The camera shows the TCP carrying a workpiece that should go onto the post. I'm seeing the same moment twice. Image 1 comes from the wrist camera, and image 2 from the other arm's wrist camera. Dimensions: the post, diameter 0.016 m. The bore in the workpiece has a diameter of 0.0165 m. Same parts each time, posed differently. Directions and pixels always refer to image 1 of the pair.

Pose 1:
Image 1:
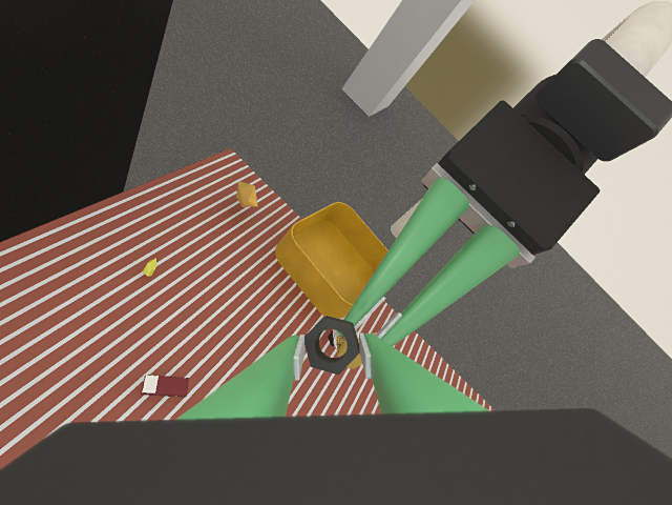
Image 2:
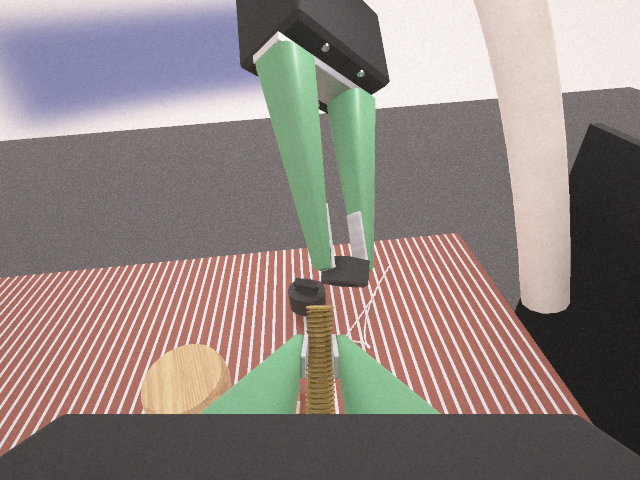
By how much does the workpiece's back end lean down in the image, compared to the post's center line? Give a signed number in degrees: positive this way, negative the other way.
0

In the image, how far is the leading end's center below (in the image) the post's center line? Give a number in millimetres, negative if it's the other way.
-8.7

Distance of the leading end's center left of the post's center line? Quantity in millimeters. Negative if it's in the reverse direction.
10.0
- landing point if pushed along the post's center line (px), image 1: (333, 339)

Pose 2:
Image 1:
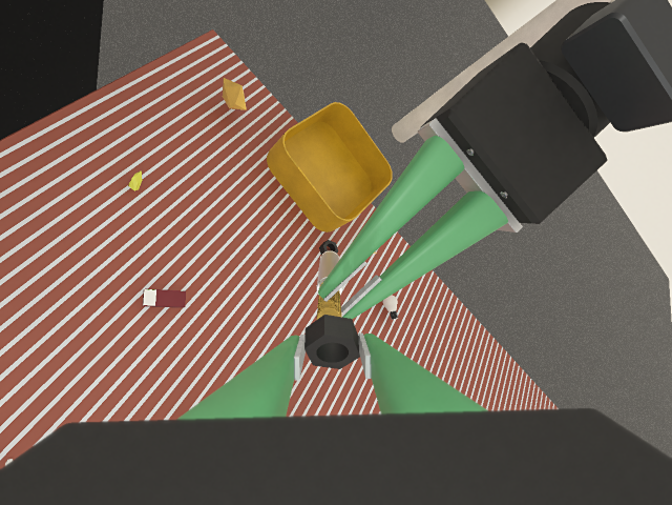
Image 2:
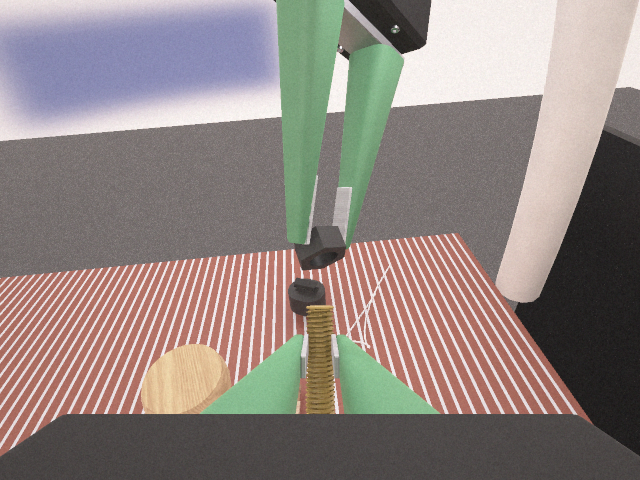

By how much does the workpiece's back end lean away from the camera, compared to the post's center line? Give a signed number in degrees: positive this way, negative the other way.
25

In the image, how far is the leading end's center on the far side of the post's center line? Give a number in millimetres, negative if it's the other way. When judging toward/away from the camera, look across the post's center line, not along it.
-4.6

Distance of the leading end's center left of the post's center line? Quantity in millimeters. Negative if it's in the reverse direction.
-1.8
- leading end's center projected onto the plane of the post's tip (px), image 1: (332, 313)

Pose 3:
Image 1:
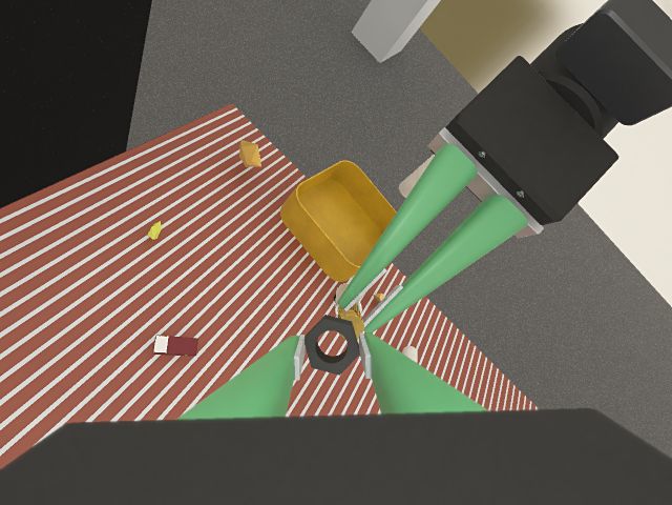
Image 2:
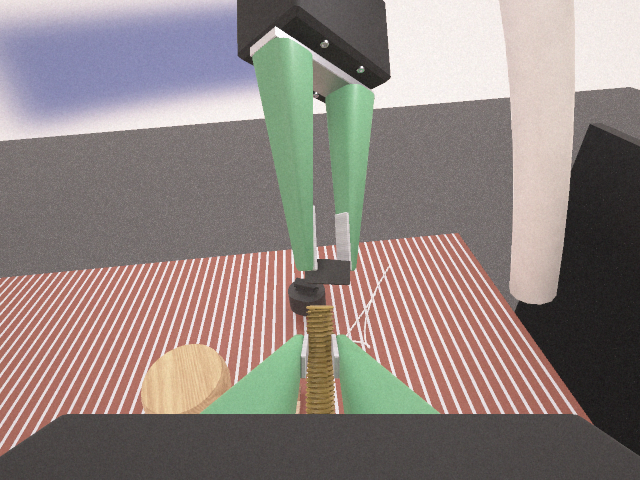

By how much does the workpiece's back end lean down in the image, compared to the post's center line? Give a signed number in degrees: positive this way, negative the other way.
-2

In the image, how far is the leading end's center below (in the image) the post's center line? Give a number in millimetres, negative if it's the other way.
4.3

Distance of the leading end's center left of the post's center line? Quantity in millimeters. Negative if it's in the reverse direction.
10.1
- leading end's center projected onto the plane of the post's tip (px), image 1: (333, 335)

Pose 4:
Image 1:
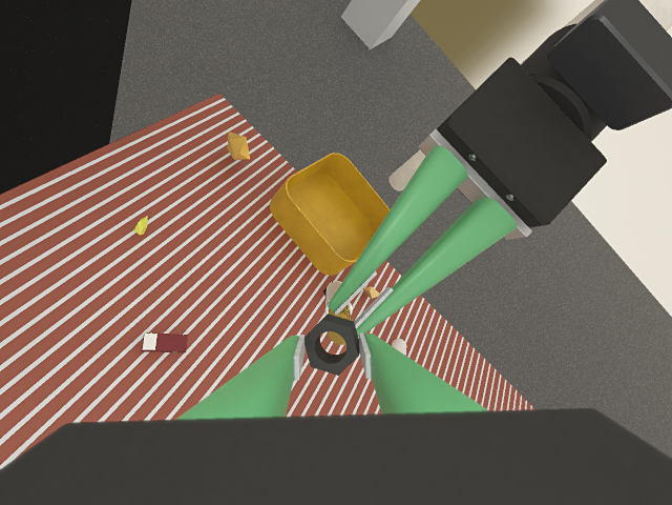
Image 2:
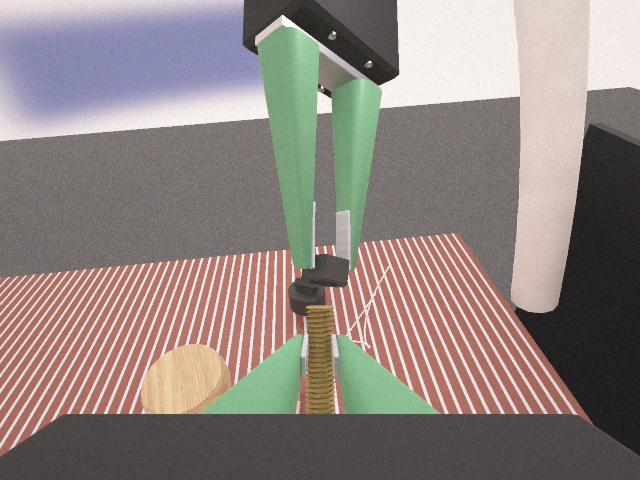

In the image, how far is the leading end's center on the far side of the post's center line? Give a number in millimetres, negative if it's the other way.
0.6

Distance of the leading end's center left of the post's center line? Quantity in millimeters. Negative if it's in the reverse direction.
3.9
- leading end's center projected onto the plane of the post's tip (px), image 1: (334, 333)
